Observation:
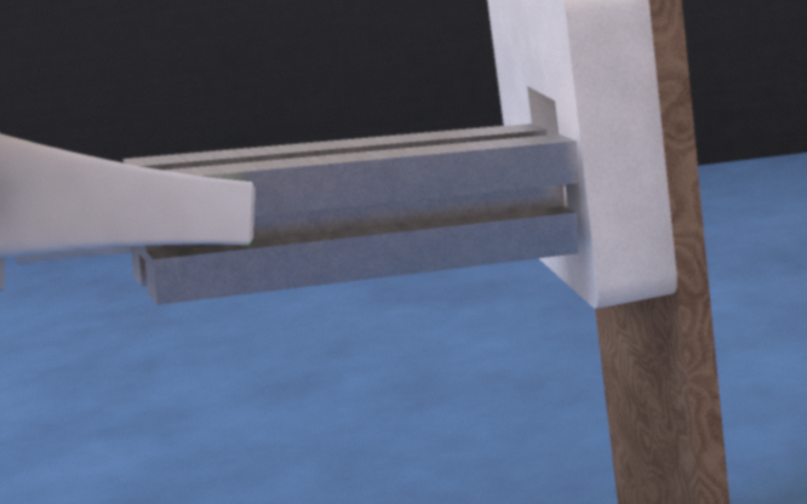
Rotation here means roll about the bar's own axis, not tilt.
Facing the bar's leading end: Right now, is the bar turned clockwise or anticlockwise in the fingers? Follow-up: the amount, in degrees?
anticlockwise, 16°
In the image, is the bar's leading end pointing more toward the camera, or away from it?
away
